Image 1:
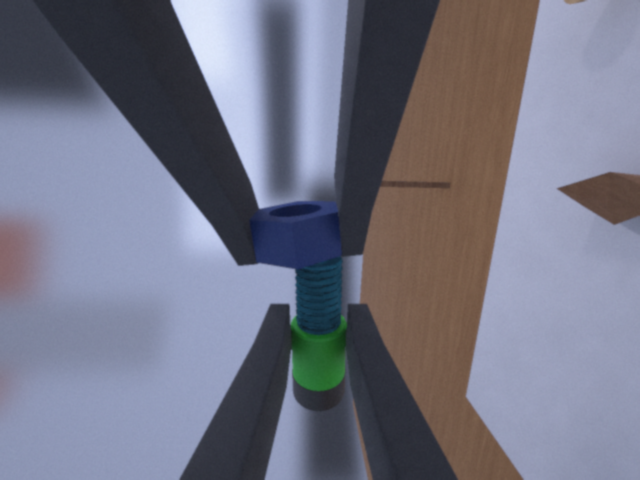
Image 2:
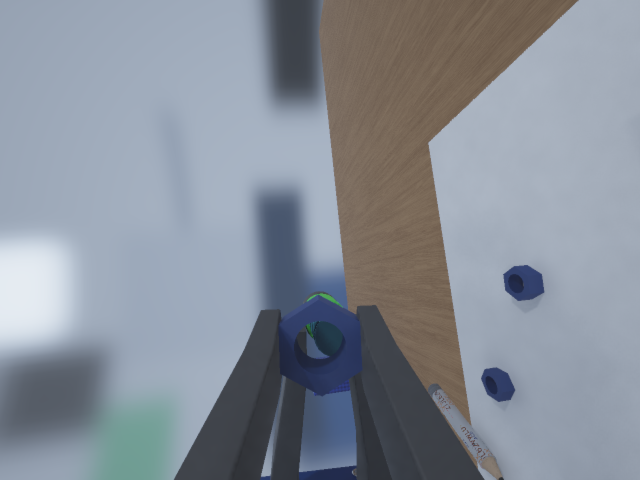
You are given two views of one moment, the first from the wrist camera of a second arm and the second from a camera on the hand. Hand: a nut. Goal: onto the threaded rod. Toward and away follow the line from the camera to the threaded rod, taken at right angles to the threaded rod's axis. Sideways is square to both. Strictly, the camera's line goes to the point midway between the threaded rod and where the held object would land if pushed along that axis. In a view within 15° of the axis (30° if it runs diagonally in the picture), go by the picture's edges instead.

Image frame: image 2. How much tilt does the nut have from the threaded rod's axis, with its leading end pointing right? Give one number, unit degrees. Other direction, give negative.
5
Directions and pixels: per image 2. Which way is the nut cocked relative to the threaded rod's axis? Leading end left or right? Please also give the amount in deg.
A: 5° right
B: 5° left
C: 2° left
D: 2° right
A
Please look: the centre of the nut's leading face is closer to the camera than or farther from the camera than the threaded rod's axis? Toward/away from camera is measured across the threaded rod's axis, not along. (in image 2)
closer
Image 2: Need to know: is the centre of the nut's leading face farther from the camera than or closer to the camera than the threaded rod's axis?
closer
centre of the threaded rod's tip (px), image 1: (318, 257)
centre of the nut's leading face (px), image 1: (300, 250)
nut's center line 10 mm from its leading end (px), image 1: (296, 221)
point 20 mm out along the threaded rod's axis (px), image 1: (318, 196)
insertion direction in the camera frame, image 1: [0.00, 0.95, 0.33]
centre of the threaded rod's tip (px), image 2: (335, 336)
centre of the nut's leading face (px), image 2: (319, 335)
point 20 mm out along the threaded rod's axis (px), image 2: (345, 354)
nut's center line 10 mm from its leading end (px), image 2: (320, 344)
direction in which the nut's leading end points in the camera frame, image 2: [-0.01, 0.06, 1.00]
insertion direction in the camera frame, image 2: [-0.10, 0.06, 0.99]
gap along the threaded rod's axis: 2 mm
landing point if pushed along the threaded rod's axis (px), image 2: (319, 334)
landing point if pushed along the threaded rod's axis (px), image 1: (300, 256)
